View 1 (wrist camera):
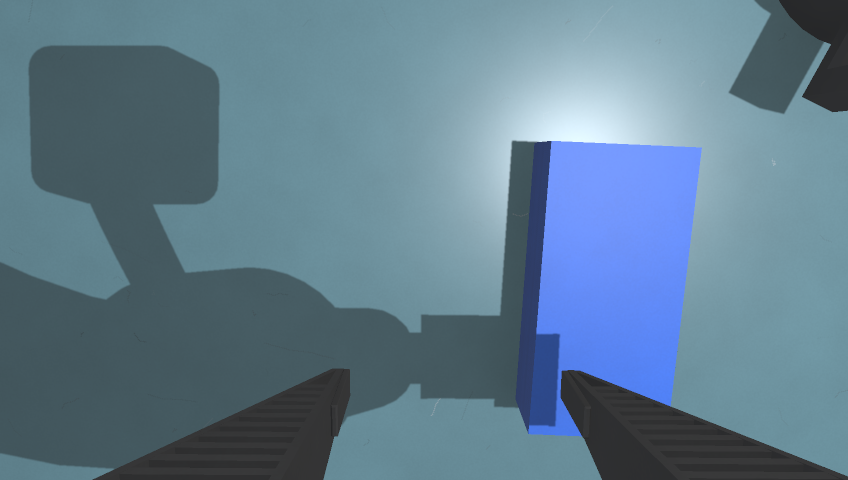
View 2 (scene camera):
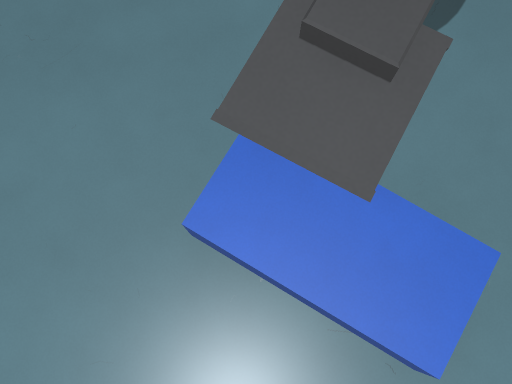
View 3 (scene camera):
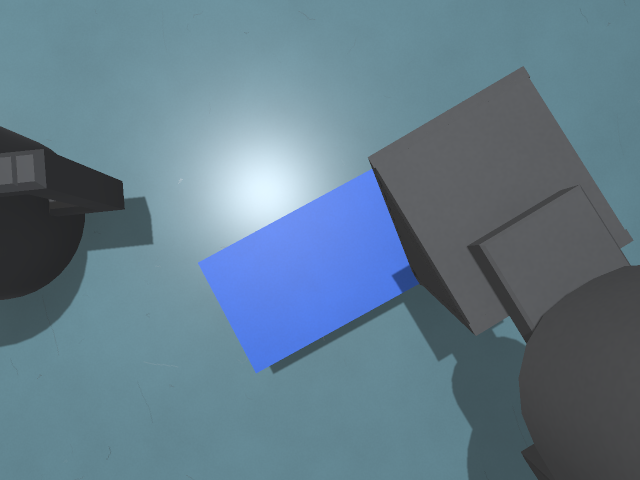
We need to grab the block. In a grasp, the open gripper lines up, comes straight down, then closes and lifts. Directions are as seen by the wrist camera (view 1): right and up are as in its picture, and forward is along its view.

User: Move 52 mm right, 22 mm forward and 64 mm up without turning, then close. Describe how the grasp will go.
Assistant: It's held firmly, and lifts cleanly.
